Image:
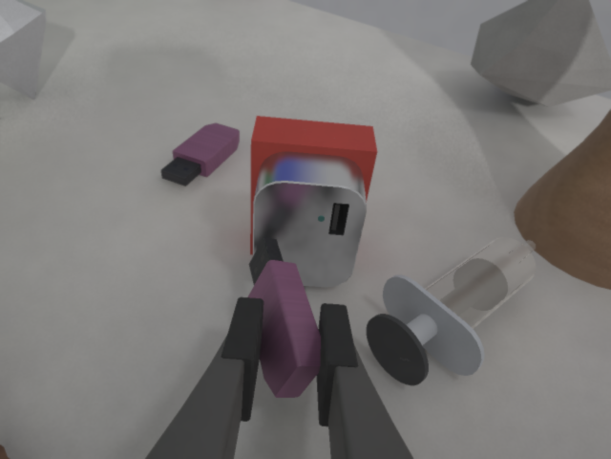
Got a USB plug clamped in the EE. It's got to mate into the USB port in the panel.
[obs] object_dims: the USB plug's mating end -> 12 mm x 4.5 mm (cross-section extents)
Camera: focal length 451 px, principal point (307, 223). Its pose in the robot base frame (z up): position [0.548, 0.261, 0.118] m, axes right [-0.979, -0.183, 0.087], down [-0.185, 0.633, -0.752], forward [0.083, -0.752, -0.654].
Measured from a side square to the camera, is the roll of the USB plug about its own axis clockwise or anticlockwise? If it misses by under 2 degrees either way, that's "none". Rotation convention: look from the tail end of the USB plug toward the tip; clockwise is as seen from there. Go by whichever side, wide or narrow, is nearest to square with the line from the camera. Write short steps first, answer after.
Across its tip, its midline runs from (255, 250) to (268, 252)
Square to the camera, that would run from (255, 253) to (269, 249)
So it's rolled about 34° clockwise
=> clockwise
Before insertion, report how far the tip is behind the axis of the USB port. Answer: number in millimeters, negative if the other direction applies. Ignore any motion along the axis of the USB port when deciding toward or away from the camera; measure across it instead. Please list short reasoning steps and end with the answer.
Tip at (262, 251), USB port at (338, 219)
Gap along the axis ≈ 2.6 mm
Pushed straight in, it lands at (263, 245)
Its miss has a component of 29.9 px away from the viewer
Scale that way ≈ 2.47 px/mm
Offset = 29.9 / 2.47 = 12.1 mm
=> 12.1
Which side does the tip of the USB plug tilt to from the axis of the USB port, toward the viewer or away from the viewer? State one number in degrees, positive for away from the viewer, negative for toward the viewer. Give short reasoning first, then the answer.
If it were straight, the USB plug would be seen about 45° from end-on
It's seen about 47° from end-on
Its tail end leans 47 - 45 = 2° away from the viewer, so its tip points toward the viewer
=> -2
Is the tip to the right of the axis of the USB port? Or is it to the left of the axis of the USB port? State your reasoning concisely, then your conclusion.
Tip at (262, 251), USB port at (338, 219)
Gap along the axis ≈ 2.6 mm
Pushed straight in, it lands at (263, 245)
Its miss has a component of 74.0 px to the left
Scale that way ≈ 3.32 px/mm
Offset = 74.0 / 3.32 = 22.3 mm
=> left
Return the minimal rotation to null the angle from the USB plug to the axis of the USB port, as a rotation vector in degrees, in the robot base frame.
[1, 0, -17]
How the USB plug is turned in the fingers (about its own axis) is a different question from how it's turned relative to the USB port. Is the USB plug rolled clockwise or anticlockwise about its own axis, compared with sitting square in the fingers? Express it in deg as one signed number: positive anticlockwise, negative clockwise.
-22
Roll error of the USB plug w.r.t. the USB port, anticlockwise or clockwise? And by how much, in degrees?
clockwise, 22 degrees
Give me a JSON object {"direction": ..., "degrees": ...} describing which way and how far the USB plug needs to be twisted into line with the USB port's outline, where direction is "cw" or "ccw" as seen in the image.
{"direction": "ccw", "degrees": 22}
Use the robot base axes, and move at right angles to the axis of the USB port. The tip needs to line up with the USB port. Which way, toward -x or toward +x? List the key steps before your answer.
Move to the right ≈ 22.3 mm, along [-0.99, -0.16, 0.04]
Move away from the viewer ≈ -12.1 mm, along [-0.04, -0.01, -1.00]
x: 22.3 × -0.99 + -12.1 × -0.04 = -21.6 mm
=> -x
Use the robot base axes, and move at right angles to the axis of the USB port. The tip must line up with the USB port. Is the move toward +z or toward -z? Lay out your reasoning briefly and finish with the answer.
Move to the right ≈ 22.3 mm, along [-0.99, -0.16, 0.04]
Move away from the viewer ≈ -12.1 mm, along [-0.04, -0.01, -1.00]
z: 22.3 × 0.04 + -12.1 × -1.0 = 13.0 mm
=> +z
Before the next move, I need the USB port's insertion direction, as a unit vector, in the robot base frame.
[0.16, -0.99, 0.00]
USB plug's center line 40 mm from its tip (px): (294, 368)
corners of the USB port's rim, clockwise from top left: (333, 202), (349, 204), (343, 235), (328, 234)
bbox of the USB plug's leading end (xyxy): [248, 236, 276, 265]
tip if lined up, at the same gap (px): (339, 225)
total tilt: 17 degrees
